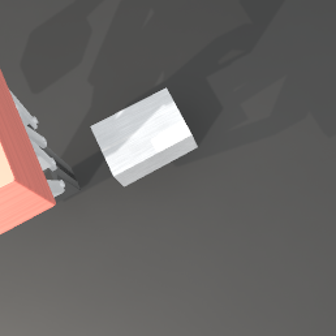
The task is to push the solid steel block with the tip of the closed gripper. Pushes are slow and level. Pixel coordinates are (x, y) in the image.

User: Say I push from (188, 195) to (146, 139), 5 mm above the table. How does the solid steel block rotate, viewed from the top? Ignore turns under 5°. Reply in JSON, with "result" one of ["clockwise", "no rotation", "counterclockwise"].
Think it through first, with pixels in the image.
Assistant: In the image, it goes mostly up.
The center of mass is at (145, 137). Projected to the push's height, it's at (148, 141).
The push's line passes through the center of mass.
Pushing up, through the center of mass, slides it with almost no turn.
Answer: {"result": "no rotation"}
